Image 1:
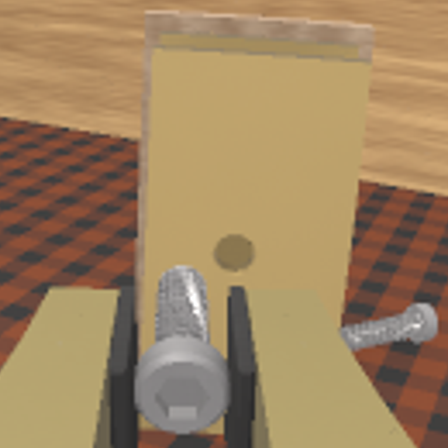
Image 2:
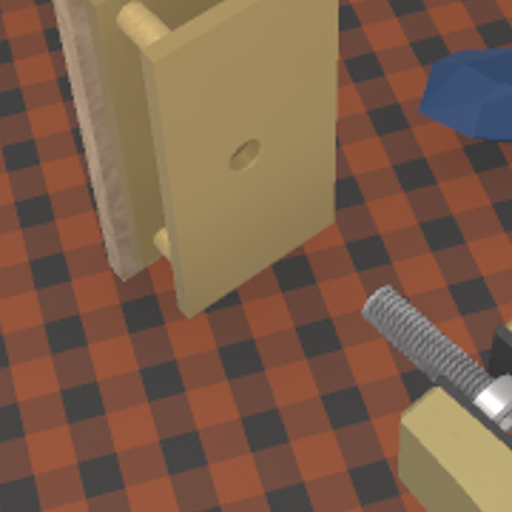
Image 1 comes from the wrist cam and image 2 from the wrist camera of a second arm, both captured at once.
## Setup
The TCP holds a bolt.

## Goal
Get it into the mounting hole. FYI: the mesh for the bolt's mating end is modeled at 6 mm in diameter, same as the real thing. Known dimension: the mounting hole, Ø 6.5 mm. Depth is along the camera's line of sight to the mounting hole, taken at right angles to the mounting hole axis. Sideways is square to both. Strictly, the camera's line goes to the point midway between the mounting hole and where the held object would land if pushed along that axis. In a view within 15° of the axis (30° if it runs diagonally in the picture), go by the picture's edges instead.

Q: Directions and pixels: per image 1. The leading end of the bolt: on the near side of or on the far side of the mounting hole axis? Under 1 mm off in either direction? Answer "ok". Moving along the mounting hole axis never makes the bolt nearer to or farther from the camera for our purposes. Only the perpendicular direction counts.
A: Near side
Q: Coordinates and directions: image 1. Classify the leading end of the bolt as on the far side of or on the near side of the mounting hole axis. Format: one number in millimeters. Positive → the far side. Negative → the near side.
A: -12.4
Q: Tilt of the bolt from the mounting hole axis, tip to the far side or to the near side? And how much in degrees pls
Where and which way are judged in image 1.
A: 0.1 degrees to the near side
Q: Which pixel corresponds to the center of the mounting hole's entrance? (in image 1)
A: (234,254)
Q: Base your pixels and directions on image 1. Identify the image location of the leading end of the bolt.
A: (182,287)
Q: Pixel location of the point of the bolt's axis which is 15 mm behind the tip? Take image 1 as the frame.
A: (182,348)
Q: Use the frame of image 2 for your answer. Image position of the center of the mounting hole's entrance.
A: (246,156)
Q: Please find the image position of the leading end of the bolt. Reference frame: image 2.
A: (376,301)
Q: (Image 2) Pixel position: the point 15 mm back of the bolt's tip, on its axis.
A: (454,372)
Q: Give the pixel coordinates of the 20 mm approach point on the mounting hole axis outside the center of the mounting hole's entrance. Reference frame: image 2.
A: (324,234)
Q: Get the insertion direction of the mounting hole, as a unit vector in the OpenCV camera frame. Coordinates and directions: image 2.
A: [-0.58, -0.63, 0.52]
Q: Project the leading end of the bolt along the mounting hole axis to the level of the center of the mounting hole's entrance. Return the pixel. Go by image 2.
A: (206,130)
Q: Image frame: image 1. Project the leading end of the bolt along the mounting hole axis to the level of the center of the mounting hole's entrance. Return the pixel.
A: (195,181)
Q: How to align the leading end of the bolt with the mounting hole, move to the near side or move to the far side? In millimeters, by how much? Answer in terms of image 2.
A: 14.2 mm to the far side
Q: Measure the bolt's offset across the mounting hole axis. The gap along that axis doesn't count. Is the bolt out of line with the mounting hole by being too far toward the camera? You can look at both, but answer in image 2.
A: Yes
